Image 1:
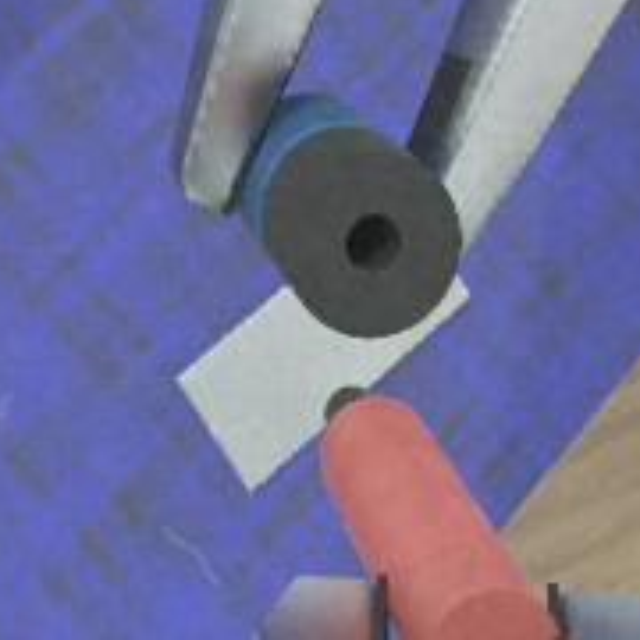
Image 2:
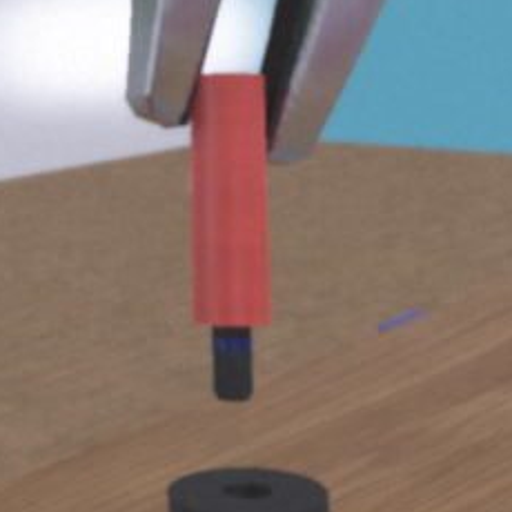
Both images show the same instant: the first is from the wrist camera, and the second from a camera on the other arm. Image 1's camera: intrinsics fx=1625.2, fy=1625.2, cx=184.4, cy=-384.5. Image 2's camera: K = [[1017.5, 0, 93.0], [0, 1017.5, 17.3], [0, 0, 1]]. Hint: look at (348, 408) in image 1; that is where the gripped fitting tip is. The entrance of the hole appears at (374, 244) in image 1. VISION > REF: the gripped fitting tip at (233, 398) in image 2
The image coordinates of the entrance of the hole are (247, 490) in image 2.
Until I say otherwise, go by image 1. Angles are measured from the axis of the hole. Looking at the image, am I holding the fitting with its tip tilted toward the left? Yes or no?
No
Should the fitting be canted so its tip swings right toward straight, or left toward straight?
Left
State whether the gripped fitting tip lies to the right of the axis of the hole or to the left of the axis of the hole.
Left
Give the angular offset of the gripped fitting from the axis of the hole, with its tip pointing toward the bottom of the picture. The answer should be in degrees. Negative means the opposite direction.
-1
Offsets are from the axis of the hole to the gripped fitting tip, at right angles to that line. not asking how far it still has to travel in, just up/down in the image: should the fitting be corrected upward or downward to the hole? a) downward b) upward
b
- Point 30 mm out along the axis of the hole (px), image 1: (510, 387)
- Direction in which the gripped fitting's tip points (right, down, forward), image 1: [-0.14, 0.06, 0.99]
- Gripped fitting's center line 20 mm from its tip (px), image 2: (229, 205)
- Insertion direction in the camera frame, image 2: [0.02, 0.99, -0.15]
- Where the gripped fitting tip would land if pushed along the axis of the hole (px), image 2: (235, 457)
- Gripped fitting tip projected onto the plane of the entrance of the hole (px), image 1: (328, 379)
